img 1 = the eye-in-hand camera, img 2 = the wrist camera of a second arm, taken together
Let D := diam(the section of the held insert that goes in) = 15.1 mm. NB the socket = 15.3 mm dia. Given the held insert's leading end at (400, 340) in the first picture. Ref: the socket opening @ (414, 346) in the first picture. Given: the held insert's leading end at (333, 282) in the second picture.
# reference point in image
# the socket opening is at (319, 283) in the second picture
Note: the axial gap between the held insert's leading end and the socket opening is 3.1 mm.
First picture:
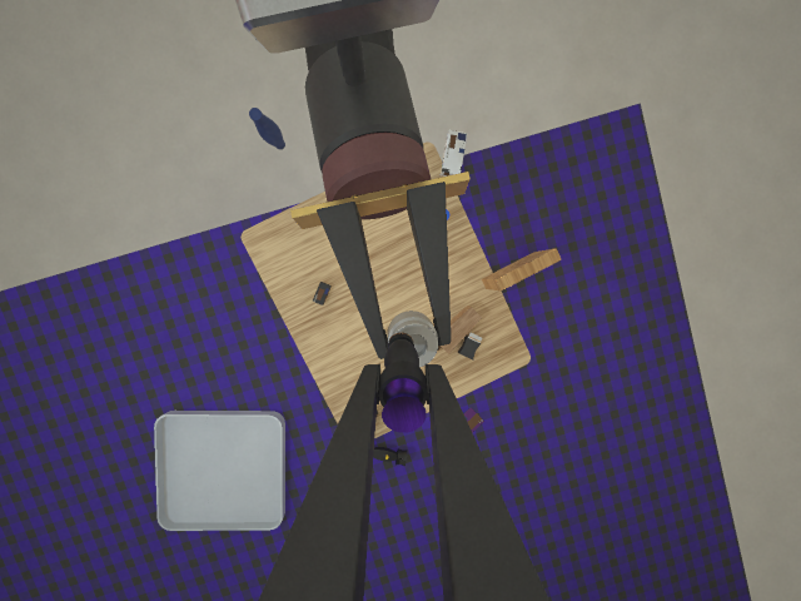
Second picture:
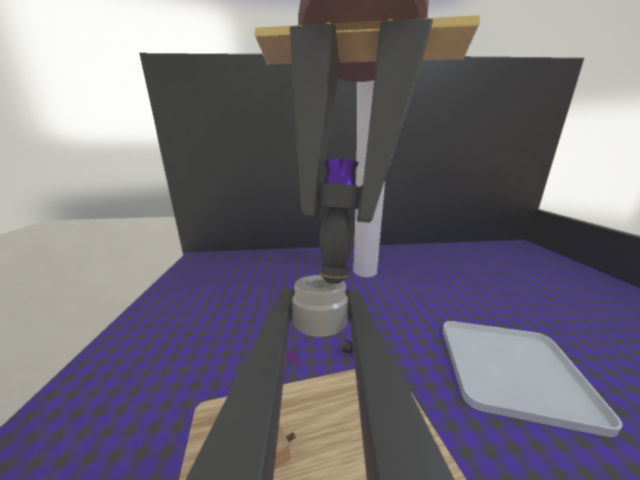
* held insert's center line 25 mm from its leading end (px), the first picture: (401, 363)
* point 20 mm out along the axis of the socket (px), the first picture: (418, 360)
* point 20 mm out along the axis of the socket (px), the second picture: (319, 249)
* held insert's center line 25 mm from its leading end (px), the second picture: (336, 237)
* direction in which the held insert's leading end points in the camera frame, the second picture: [-0.07, 0.99, 0.09]
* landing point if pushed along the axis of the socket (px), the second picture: (333, 287)
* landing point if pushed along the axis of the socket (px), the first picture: (400, 339)

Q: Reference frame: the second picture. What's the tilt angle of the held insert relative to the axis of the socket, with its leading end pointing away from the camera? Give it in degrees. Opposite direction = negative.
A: -5.5

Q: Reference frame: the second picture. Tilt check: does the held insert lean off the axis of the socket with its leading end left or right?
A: left

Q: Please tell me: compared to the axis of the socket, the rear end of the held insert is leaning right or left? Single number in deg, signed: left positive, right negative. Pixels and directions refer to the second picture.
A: -3.6

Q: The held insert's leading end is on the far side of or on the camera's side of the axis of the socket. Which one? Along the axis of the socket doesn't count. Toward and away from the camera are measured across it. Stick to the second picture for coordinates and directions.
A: camera's side

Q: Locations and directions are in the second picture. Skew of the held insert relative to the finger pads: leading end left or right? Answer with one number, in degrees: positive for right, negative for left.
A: 1.3
